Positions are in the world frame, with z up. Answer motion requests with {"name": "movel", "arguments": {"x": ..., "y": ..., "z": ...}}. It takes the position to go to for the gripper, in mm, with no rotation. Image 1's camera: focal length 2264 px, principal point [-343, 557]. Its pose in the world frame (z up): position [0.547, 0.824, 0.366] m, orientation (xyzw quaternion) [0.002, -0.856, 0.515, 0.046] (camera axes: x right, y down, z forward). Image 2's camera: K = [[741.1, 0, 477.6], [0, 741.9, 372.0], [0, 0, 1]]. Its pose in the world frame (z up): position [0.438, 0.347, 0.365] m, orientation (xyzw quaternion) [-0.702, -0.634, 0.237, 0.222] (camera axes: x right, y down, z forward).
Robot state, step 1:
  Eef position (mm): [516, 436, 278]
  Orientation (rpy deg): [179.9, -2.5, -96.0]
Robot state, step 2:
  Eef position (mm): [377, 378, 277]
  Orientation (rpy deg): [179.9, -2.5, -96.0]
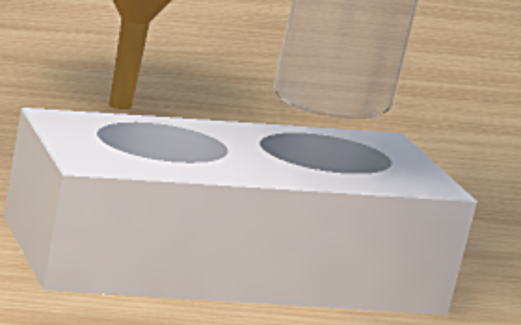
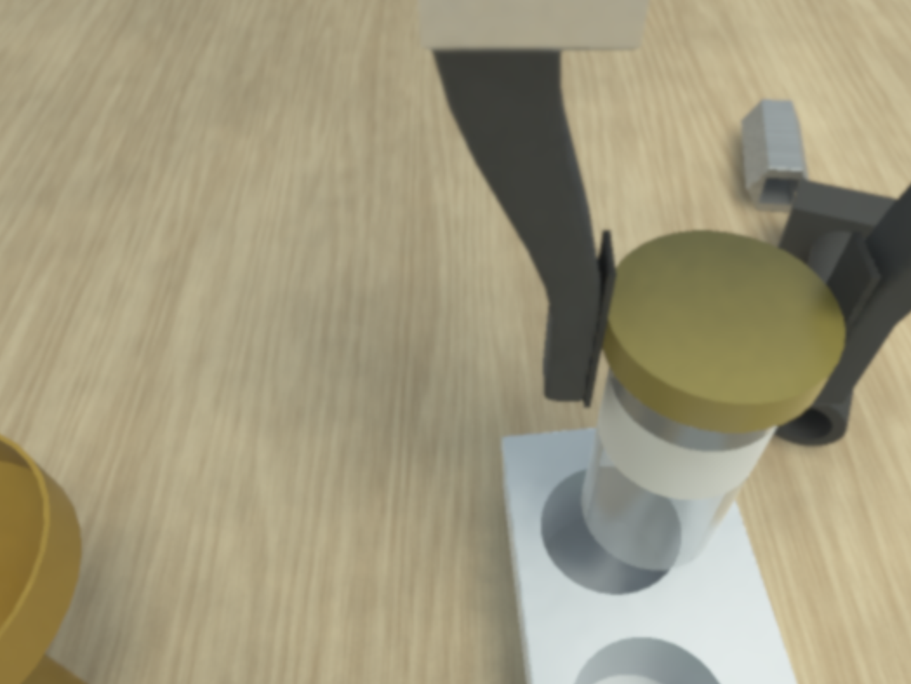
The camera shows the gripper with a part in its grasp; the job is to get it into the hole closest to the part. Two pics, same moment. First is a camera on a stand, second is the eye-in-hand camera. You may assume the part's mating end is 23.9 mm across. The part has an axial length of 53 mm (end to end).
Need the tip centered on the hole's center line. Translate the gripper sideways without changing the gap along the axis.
{"name": "movel", "arguments": {"x": 374, "y": 373, "z": 277}}
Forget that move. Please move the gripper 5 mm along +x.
{"name": "movel", "arguments": {"x": 382, "y": 378, "z": 277}}
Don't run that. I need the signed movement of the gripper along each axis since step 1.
[-139, -58, -1]
